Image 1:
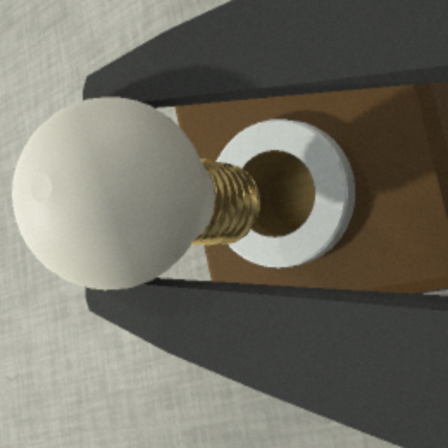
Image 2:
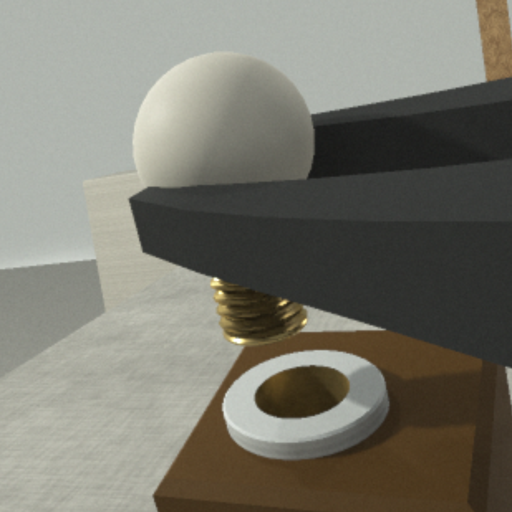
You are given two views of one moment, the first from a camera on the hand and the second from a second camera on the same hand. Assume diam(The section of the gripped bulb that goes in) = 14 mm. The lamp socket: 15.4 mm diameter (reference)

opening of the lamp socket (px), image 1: [273, 193]
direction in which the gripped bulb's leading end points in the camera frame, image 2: [0.25, 0.95, 0.21]
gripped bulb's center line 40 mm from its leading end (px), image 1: [61, 189]
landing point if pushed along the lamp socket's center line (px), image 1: [259, 203]

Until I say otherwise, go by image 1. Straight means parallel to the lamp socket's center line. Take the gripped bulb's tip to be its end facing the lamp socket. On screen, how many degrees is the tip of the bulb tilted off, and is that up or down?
4°, down

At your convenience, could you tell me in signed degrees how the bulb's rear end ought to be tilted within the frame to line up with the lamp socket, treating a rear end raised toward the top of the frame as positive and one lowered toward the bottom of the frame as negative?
-4°
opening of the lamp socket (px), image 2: [301, 390]

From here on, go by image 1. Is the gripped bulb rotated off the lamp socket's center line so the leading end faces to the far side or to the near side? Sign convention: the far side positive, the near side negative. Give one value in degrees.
-1

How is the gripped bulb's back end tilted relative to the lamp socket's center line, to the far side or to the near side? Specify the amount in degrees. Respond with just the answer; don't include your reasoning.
far side, 1°
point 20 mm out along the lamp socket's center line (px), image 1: [213, 194]
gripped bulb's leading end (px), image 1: [224, 204]
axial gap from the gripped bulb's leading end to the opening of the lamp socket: 12.0 mm
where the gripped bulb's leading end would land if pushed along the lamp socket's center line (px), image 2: [281, 393]

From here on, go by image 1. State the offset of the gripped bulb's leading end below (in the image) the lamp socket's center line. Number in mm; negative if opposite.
1.6

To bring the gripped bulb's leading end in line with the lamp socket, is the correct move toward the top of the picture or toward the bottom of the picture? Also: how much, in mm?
up, 1.6 mm
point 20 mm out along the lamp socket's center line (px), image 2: [274, 279]
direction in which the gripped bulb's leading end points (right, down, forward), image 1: [0.71, 0.03, 0.71]
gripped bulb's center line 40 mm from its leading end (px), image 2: [207, 80]
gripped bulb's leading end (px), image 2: [265, 328]

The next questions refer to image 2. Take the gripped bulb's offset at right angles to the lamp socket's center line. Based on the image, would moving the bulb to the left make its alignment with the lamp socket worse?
Yes

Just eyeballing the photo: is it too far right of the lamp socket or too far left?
It's too far left.
